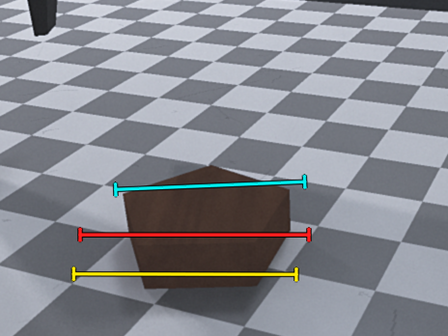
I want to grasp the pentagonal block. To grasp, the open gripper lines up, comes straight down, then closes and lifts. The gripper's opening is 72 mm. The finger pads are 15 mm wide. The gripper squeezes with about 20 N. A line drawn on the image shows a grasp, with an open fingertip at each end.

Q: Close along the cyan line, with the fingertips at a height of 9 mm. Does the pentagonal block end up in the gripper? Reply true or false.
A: false
